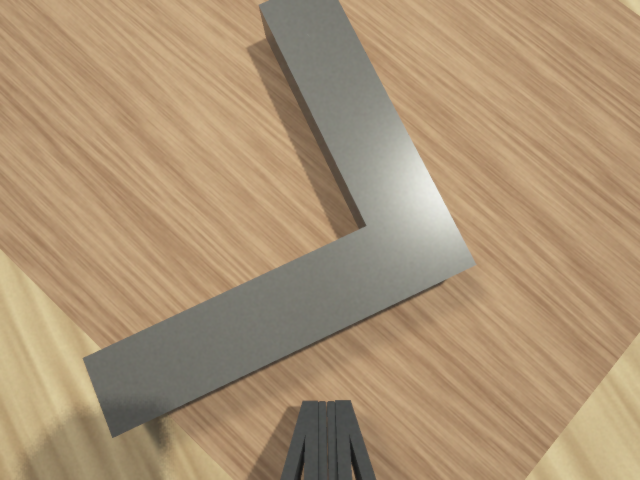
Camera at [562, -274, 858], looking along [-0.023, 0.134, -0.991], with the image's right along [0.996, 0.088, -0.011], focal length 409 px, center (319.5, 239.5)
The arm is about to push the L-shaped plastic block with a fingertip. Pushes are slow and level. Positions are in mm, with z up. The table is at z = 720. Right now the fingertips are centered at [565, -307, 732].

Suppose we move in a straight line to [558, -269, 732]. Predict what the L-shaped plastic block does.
It slides along with almost no turn.
